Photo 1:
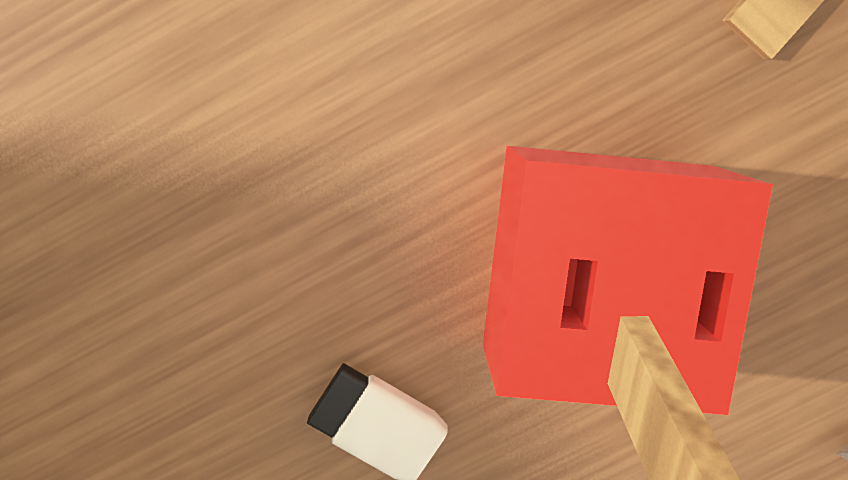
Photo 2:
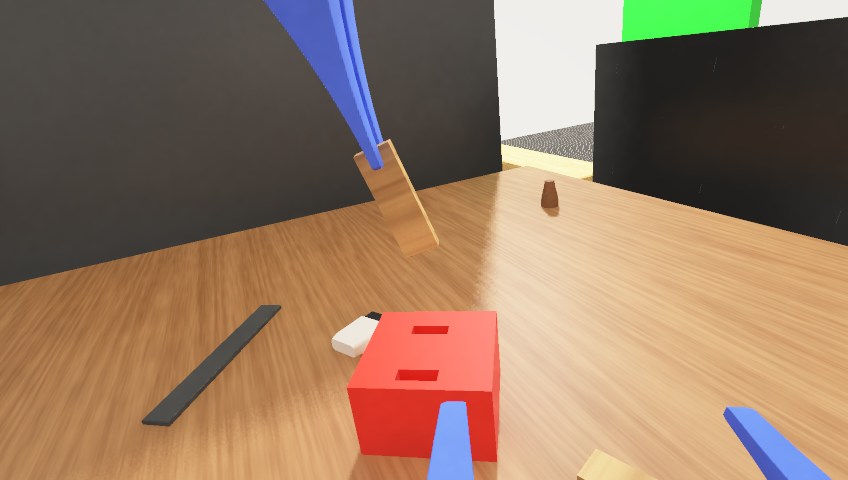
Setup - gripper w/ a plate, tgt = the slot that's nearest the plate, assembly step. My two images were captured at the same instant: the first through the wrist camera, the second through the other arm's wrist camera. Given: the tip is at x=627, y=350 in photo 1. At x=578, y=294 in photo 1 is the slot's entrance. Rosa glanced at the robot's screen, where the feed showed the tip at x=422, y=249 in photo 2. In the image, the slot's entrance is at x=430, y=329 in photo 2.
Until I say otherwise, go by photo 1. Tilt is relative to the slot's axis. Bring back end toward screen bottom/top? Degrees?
Toward screen top, 18°

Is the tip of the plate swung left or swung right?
It's swung left.

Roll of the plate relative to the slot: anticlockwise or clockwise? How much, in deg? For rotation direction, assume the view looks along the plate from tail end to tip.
4° anticlockwise

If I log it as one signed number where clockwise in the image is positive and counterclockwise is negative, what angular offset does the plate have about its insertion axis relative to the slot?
-4°

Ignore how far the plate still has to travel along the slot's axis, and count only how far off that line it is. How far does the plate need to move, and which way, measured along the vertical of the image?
1.5 mm toward the bottom

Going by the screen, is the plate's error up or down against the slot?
The error is up on the screen.

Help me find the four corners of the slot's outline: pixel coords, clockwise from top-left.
x=569, y=258, x=598, y=260, x=587, y=330, x=560, y=327

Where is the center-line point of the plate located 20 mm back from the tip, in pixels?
x=658, y=413

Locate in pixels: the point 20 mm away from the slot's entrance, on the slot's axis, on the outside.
x=595, y=317

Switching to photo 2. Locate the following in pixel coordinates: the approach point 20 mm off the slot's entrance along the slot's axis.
x=426, y=297

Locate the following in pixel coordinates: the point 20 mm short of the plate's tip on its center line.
x=405, y=216

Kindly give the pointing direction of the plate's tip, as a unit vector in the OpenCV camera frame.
[0.41, 0.83, 0.37]

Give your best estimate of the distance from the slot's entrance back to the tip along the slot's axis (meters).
0.0478

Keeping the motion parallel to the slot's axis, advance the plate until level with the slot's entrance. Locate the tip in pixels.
x=432, y=329

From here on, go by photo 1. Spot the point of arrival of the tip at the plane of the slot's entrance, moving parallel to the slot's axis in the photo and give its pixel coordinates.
x=579, y=289
